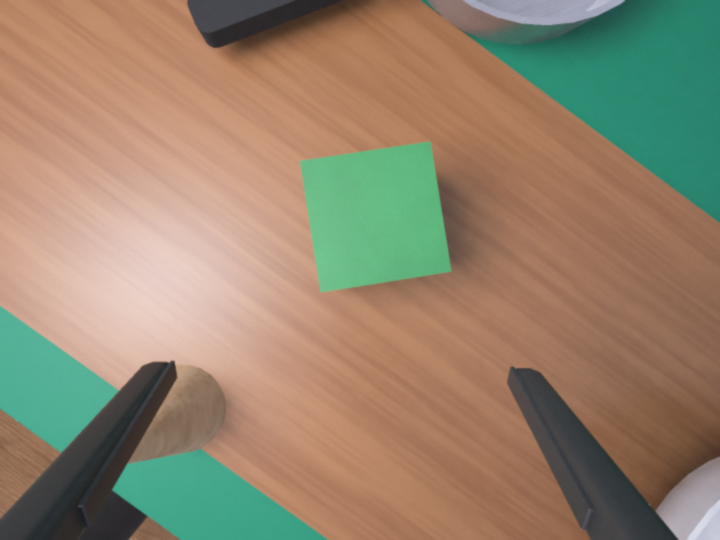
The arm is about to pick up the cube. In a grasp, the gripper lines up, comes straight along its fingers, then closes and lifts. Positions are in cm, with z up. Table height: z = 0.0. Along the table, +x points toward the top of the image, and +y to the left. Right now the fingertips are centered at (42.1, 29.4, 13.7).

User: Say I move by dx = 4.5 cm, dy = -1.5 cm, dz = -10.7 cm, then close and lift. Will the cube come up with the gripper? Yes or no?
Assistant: Yes

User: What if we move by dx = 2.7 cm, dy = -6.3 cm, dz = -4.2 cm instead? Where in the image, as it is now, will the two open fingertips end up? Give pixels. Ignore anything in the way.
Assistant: (415, 260) and (641, 266)

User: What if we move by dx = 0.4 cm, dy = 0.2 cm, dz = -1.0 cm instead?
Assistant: (185, 342) and (487, 348)

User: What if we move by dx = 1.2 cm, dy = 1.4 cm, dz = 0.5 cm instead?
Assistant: (101, 321) and (454, 328)

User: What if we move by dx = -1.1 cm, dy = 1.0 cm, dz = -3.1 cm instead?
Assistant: (183, 383) and (439, 387)
